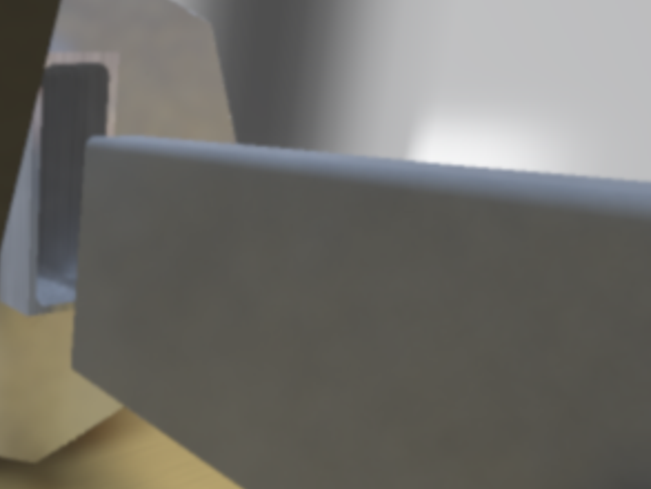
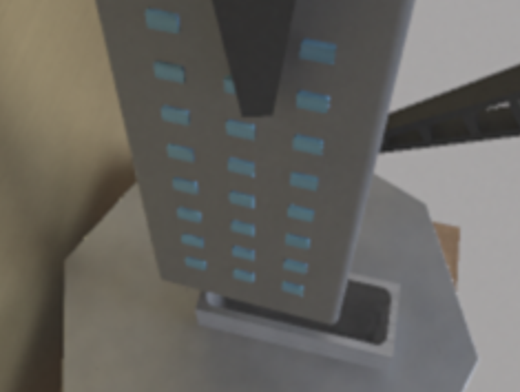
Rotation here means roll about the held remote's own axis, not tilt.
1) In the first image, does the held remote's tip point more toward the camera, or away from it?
away
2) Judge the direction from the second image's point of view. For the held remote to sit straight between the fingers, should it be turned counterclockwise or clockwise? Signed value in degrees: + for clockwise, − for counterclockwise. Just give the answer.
-16
